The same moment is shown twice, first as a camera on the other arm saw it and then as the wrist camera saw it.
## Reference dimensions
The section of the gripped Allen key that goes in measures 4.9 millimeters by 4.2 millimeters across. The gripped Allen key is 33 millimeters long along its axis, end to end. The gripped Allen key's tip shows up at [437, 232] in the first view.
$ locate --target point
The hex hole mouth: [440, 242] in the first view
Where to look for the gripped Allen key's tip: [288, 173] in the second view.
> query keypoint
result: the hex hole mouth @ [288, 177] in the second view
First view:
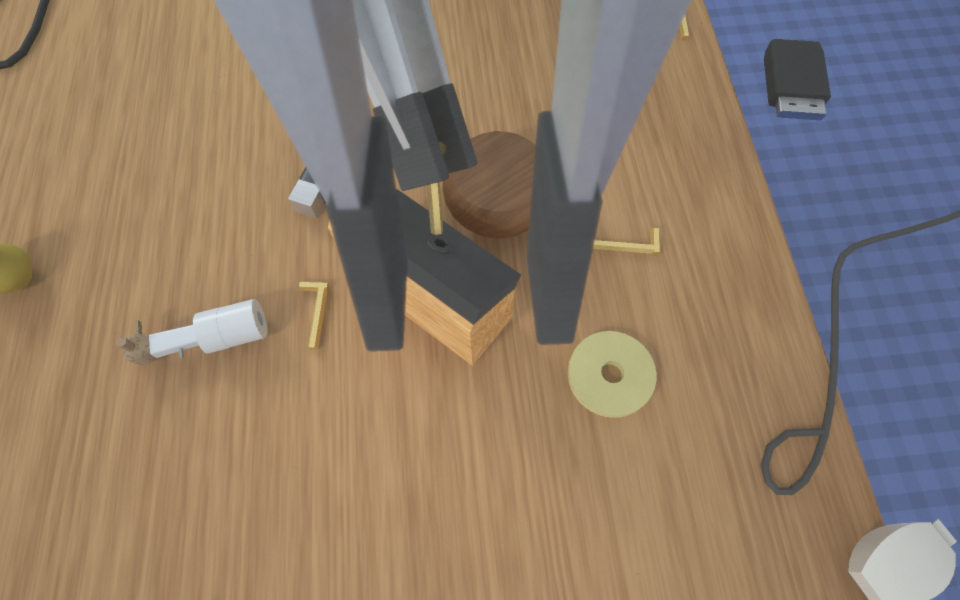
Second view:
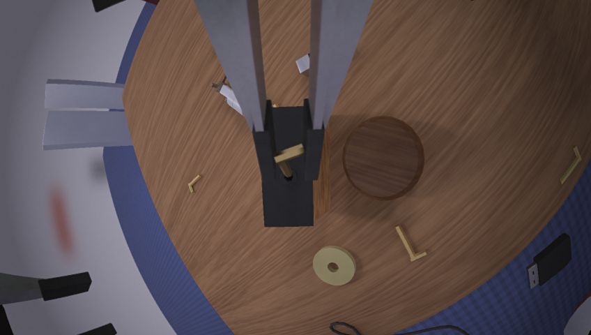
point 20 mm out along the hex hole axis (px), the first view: [453, 202]
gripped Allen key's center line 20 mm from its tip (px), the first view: [433, 185]
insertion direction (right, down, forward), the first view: [-0.30, 0.69, 0.66]
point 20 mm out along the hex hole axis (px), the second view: [287, 182]
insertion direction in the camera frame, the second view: [0.01, -0.07, 1.00]
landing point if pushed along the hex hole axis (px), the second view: [288, 172]
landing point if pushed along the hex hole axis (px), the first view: [435, 239]
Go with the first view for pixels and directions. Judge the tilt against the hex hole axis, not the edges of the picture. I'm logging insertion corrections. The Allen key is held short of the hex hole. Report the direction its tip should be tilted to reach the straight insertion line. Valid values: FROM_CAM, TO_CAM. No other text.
FROM_CAM
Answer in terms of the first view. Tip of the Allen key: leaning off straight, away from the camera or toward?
Toward
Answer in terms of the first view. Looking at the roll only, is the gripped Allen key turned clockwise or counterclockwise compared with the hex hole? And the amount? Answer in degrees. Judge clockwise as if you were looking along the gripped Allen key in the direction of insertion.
Can't tell exactly from this view: probably between 6.0 degrees counterclockwise and 34.0 degrees counterclockwise. A closer look or another angle would help.
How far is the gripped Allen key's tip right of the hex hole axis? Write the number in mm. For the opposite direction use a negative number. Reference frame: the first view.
-3
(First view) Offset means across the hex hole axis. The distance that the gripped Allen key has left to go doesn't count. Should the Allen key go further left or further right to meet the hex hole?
right
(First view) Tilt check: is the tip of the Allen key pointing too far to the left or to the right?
right
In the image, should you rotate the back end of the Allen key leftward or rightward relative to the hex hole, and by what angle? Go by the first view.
Rightward, 19.7°
